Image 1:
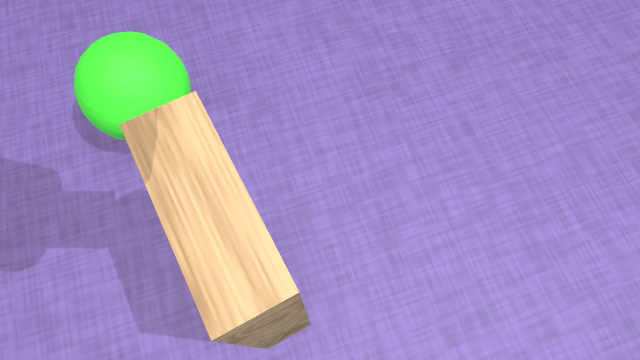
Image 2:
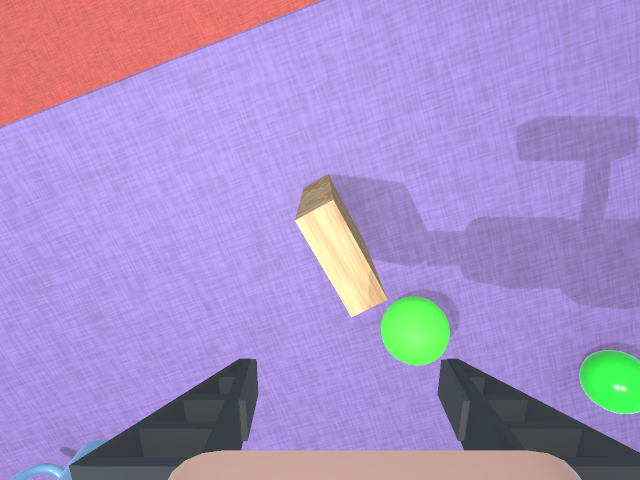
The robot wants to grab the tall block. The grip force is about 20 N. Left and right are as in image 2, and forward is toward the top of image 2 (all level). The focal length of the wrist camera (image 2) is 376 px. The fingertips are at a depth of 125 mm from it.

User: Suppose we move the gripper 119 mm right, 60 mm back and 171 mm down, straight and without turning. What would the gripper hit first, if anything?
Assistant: Nothing
